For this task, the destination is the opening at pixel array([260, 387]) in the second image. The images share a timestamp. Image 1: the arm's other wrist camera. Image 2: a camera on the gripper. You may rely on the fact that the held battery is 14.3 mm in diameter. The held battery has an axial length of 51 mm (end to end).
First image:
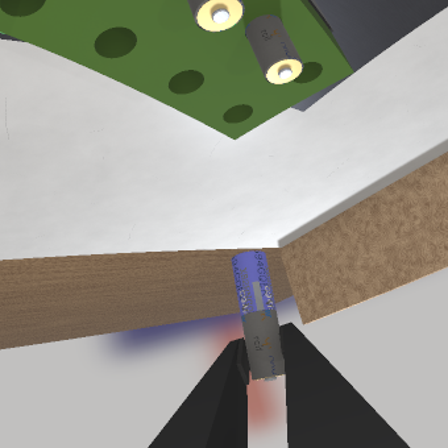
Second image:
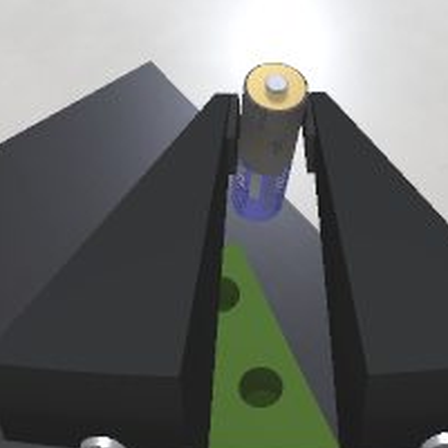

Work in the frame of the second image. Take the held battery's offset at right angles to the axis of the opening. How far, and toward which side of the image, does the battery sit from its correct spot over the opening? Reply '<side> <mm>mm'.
right 2mm
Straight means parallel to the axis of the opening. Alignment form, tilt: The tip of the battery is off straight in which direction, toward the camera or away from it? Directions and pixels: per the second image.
The tip is off straight by 3° away from the camera.
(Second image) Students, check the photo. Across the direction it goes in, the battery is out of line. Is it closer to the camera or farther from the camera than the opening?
Farther
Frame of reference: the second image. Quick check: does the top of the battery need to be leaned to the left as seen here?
Yes.
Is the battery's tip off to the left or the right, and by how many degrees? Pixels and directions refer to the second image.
The left, 6°
